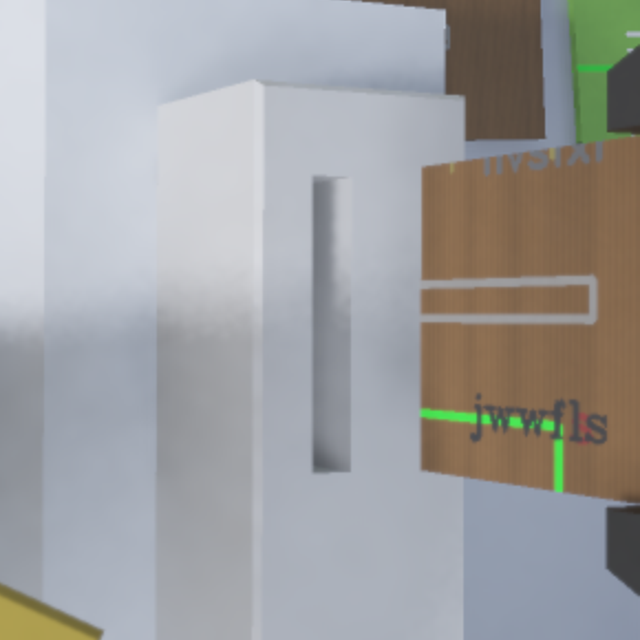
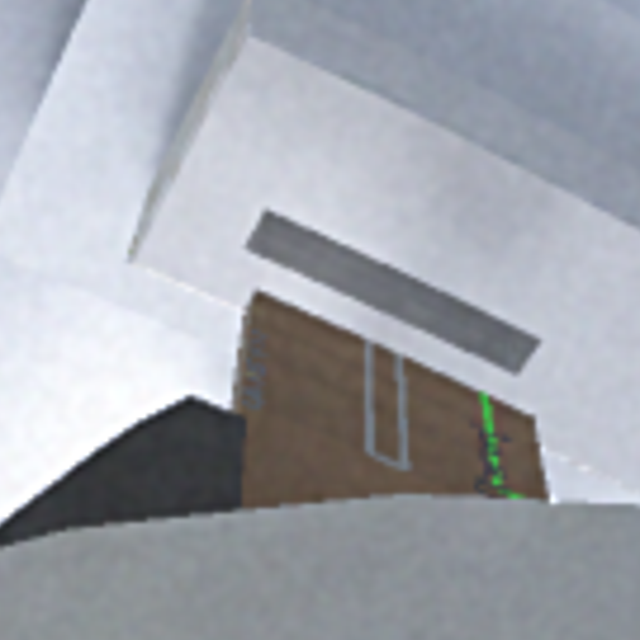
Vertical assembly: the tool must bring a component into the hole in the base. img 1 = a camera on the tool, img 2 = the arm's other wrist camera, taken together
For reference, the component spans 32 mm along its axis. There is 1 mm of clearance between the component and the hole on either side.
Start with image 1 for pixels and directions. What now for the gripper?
It's lined up and straight, so slide it straight in.
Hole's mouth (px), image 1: [331, 324]
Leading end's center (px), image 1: [429, 318]
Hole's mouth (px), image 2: [396, 294]
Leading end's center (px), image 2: [392, 362]
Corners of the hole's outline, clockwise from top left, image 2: [265, 208], [542, 339], [517, 376], [242, 249]
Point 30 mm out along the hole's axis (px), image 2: [408, 503]
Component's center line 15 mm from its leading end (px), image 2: [397, 473]
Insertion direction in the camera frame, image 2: [0.03, -0.64, 0.77]
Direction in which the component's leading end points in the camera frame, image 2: [0.03, -0.64, 0.77]
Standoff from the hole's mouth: 11.6 mm
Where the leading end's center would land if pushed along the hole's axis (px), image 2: [389, 293]
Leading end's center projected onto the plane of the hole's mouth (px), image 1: [329, 318]
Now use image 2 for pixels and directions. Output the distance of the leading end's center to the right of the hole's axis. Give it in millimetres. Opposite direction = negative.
-0.6
